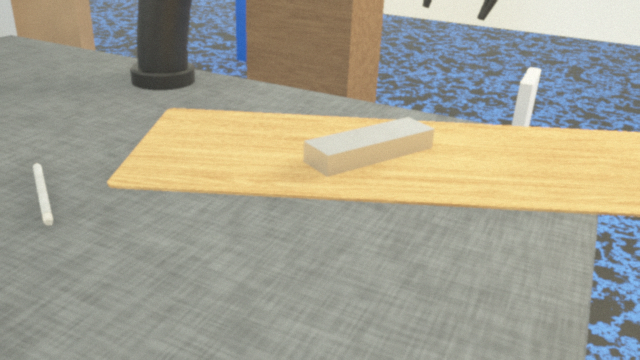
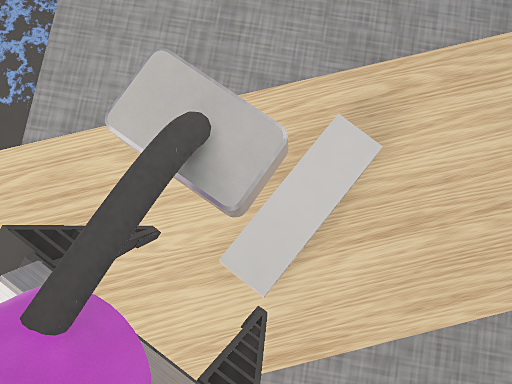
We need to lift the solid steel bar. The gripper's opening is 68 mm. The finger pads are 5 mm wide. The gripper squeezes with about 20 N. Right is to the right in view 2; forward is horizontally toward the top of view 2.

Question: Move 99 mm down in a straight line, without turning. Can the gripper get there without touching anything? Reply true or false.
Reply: true
